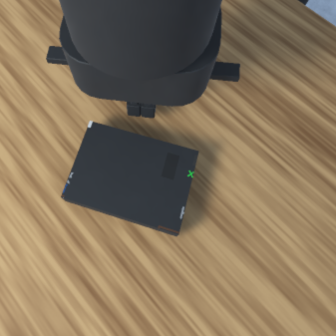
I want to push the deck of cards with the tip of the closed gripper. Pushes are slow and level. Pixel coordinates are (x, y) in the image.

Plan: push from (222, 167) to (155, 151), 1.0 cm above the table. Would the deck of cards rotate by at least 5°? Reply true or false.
true
